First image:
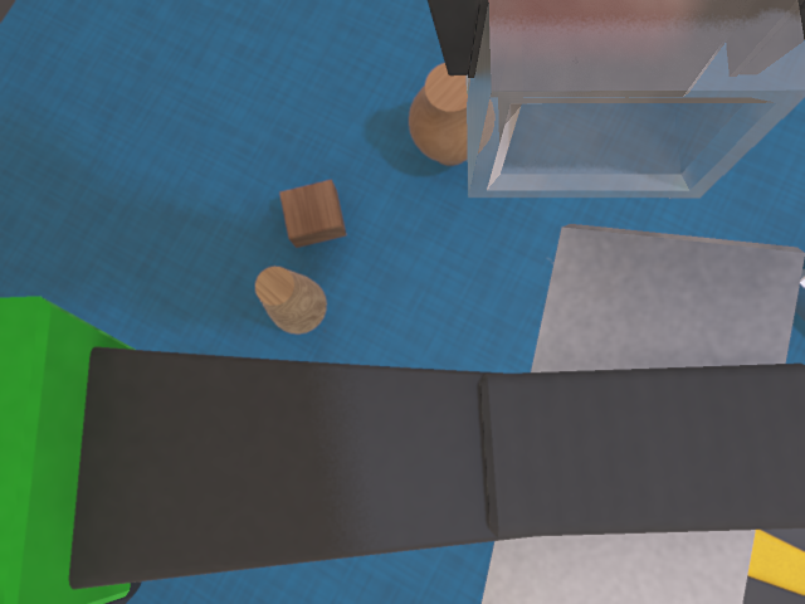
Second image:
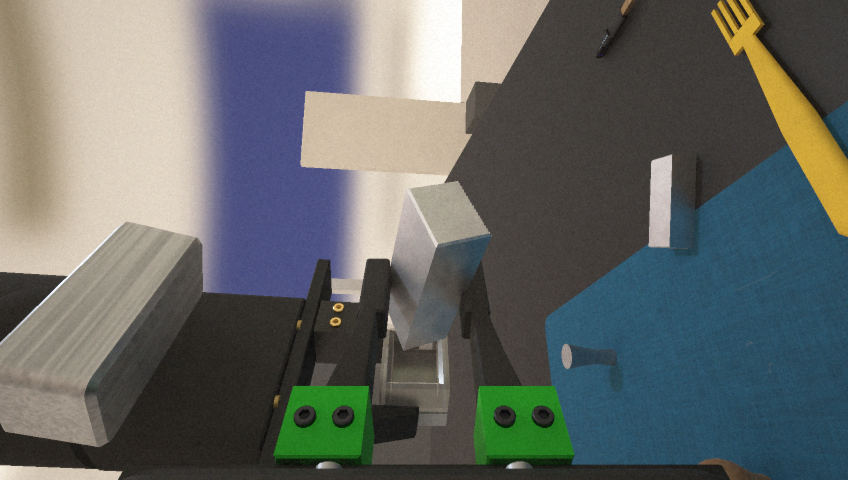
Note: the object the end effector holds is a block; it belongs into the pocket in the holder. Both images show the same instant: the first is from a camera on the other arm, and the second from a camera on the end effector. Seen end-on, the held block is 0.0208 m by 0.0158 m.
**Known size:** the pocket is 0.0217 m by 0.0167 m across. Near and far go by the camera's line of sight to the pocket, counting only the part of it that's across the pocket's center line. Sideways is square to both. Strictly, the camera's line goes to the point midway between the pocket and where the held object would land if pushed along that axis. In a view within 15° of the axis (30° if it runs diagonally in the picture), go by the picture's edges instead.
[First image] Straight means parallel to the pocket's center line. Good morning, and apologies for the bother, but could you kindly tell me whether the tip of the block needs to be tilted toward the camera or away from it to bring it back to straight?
Away
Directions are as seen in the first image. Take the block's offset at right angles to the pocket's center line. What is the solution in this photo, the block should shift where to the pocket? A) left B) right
A
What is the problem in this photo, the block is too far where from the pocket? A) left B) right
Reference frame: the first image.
B
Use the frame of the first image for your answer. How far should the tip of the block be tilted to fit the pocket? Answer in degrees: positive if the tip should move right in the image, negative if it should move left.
-14.8°
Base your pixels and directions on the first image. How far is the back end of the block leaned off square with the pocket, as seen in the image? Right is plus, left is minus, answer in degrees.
-14.8°
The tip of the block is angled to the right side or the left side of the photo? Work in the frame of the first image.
It is angled to the right side.
